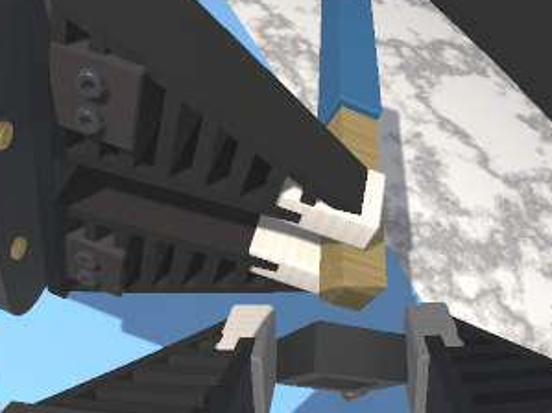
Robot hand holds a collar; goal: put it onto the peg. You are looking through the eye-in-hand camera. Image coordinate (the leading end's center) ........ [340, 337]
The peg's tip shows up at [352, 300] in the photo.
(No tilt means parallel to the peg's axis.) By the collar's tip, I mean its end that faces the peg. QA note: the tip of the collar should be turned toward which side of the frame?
Left
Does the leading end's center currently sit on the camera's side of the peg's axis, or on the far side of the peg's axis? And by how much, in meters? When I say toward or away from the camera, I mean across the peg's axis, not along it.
0.0007 m to the far side
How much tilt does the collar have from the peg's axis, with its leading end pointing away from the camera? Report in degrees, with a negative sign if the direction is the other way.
-14
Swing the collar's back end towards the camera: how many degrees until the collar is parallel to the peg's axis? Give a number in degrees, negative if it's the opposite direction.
14
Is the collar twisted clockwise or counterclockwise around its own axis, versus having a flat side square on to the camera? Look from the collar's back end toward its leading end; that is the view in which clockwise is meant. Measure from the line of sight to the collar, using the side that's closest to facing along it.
Clockwise
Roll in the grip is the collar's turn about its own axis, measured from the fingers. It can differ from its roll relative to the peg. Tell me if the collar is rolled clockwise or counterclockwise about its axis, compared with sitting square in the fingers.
Clockwise
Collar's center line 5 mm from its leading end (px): [339, 363]
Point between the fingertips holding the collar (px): [339, 339]
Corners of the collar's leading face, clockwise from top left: [275, 338], [317, 319], [410, 334], [359, 351]
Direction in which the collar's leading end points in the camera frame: [0.07, -0.88, 0.48]
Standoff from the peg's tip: 0.0077 m
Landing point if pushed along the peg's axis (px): [340, 302]
